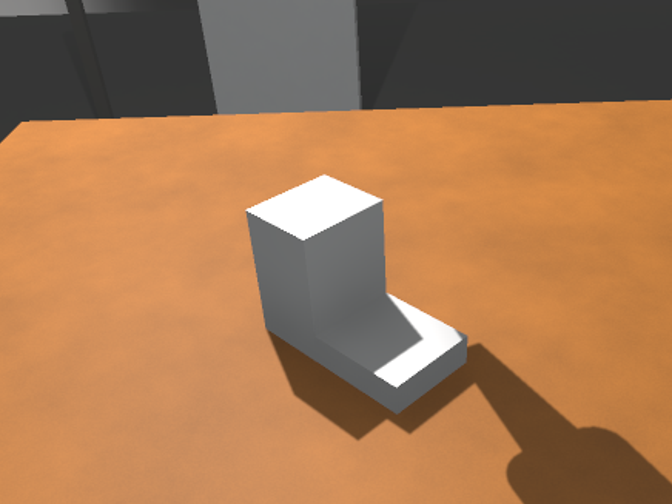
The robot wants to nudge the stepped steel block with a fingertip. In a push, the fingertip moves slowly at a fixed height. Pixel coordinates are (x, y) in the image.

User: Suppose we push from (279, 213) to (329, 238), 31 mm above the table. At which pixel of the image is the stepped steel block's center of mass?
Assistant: (337, 286)

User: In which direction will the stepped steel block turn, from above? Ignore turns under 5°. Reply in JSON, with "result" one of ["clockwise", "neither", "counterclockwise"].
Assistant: {"result": "clockwise"}
